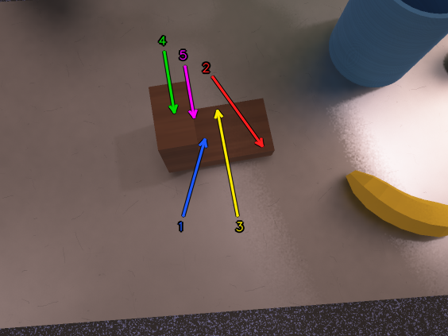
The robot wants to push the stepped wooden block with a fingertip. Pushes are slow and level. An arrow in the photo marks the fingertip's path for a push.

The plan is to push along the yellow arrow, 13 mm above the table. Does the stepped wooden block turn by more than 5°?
Yes.
